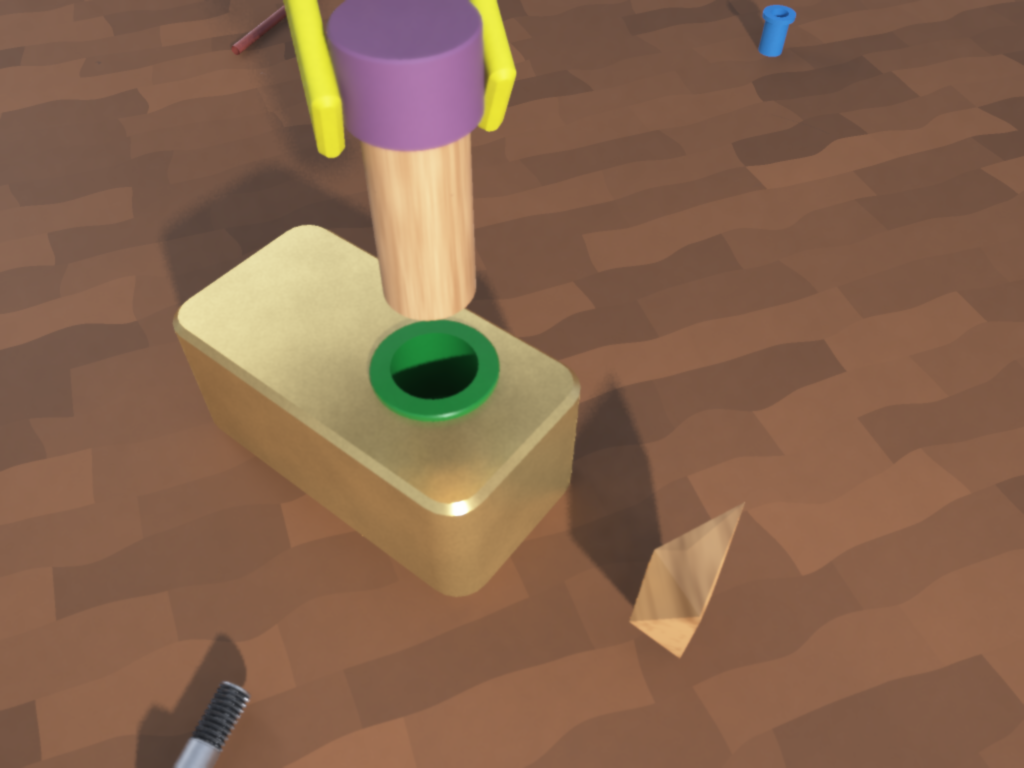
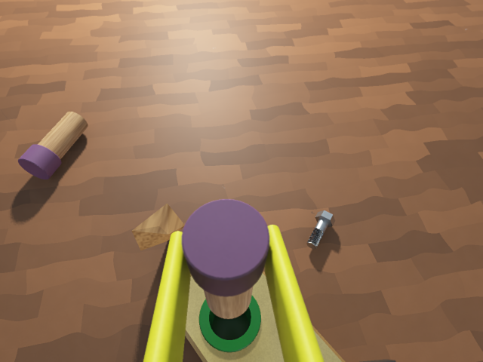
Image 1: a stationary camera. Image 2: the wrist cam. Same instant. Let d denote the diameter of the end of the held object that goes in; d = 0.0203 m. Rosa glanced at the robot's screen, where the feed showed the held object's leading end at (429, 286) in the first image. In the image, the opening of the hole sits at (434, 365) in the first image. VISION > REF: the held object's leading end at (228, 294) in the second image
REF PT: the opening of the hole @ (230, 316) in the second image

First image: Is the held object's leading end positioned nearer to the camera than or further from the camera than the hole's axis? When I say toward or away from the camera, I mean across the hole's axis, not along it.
nearer
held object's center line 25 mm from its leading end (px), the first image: (420, 194)
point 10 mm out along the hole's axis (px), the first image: (431, 337)
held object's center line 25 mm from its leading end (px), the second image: (227, 276)
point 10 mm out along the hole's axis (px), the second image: (229, 312)
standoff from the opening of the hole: 29.4 mm
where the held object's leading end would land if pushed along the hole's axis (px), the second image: (229, 310)
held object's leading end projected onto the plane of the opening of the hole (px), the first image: (437, 374)
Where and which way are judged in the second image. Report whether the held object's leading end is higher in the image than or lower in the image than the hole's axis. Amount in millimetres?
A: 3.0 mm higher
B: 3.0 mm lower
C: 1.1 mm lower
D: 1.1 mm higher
A
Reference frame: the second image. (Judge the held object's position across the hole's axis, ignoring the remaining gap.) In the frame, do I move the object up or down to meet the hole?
down
